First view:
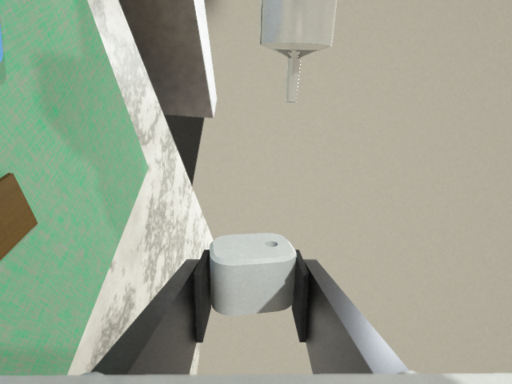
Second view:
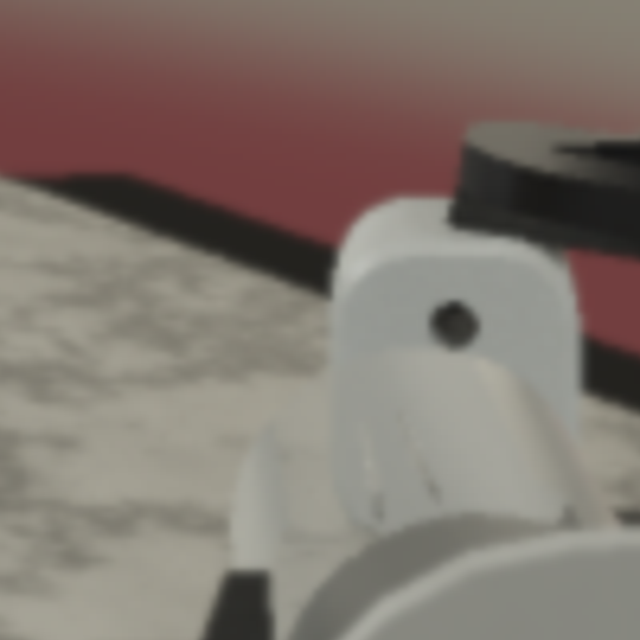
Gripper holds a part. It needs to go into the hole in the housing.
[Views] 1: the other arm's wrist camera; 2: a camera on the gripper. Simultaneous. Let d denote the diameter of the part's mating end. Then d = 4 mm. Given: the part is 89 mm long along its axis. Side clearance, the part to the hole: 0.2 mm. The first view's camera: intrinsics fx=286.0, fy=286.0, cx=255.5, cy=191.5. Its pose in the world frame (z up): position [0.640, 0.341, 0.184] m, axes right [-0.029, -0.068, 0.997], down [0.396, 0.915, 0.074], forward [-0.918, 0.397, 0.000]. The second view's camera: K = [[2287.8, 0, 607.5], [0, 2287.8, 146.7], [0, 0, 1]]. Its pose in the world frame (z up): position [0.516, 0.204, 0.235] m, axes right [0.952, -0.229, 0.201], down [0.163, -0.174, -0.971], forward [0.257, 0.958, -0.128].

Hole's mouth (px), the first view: (271, 243)
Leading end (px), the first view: (291, 101)
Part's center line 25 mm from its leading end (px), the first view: (297, 11)
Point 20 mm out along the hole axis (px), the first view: (273, 187)
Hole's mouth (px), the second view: (453, 326)
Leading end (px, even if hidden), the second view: (385, 432)
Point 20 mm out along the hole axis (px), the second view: (453, 395)
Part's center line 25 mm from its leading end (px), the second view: (430, 578)
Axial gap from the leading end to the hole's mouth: 46.9 mm
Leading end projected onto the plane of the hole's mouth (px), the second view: (401, 260)
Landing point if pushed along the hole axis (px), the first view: (284, 237)
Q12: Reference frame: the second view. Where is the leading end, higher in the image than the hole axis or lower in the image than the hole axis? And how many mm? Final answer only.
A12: Higher, 6.0 mm
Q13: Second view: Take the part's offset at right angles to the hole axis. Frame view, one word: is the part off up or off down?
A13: up
